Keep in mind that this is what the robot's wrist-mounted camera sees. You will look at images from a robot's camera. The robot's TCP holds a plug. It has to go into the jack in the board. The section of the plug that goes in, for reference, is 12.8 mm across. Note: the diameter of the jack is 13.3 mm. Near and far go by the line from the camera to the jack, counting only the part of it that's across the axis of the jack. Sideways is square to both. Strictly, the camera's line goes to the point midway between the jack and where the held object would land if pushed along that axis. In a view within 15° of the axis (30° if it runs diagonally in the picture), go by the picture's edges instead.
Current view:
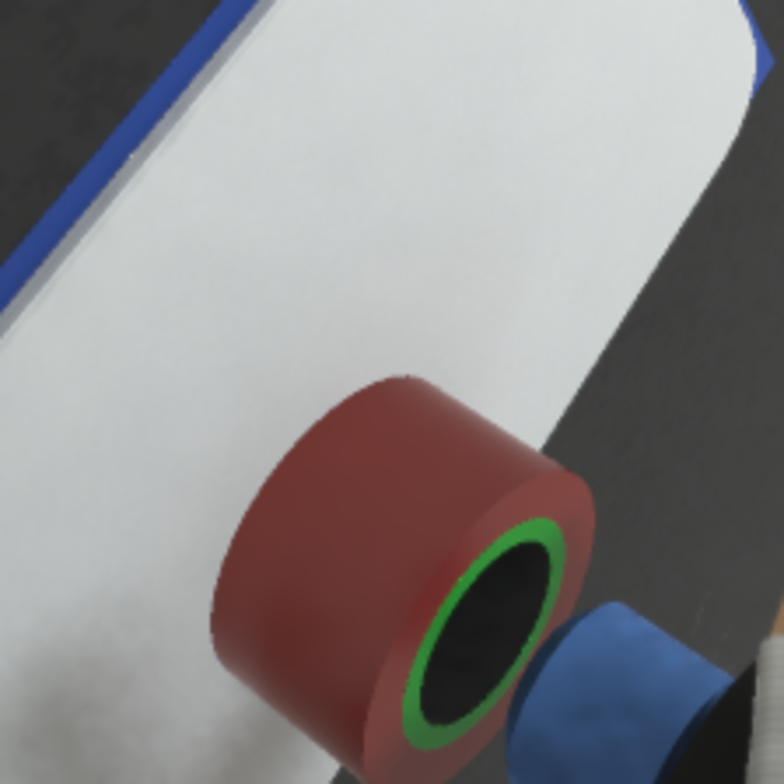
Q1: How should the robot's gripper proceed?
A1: It's lined up and straight, so push it straight in.
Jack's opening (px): [487, 631]
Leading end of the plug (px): [550, 679]
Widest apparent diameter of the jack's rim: 213 px
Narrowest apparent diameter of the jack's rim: 81 px
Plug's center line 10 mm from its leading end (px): [665, 762]
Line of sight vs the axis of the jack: 65°
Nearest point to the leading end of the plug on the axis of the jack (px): [551, 677]
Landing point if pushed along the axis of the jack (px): [485, 633]
